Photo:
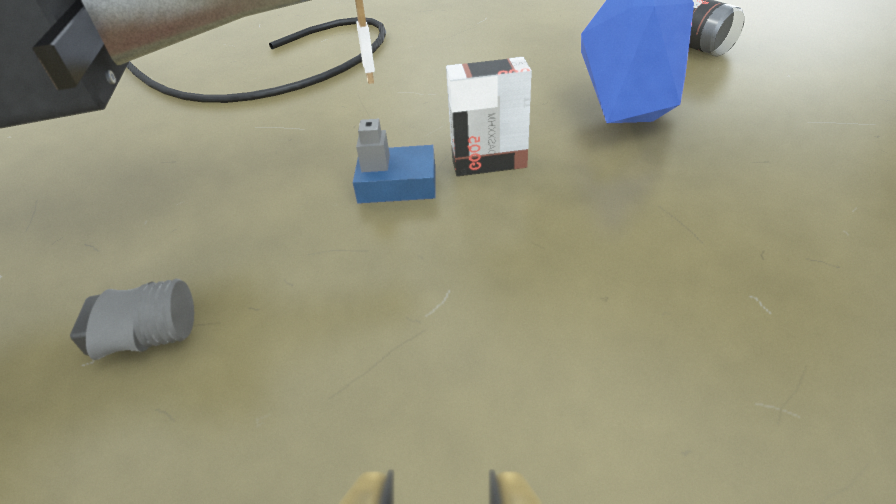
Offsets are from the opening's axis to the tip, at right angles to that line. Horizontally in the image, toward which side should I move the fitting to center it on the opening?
The left.
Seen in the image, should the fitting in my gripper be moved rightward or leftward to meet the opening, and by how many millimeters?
Leftward, 4.5 mm
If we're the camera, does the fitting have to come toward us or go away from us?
toward us
